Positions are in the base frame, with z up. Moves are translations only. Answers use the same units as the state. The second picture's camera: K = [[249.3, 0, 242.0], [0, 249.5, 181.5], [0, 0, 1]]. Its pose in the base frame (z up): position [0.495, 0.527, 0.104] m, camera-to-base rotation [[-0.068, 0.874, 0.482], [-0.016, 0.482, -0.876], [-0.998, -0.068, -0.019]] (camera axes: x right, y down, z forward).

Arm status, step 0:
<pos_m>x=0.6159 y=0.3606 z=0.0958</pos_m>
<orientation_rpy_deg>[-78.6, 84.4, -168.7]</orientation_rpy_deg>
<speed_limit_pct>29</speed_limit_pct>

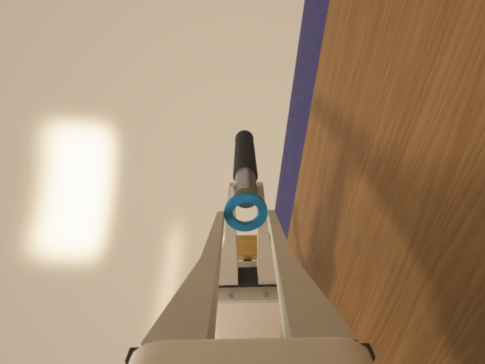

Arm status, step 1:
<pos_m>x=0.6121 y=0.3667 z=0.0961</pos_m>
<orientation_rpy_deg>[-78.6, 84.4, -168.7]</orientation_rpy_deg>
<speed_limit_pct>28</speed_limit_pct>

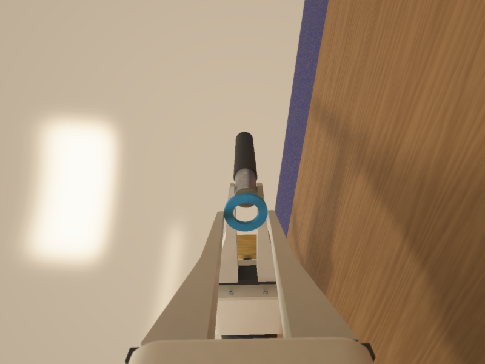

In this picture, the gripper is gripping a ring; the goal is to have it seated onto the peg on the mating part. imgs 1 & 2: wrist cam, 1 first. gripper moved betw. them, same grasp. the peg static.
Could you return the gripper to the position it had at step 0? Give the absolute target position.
x=0.6159 y=0.3606 z=0.0958
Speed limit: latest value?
28%
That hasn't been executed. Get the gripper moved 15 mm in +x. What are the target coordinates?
x=0.6271 y=0.3667 z=0.0961
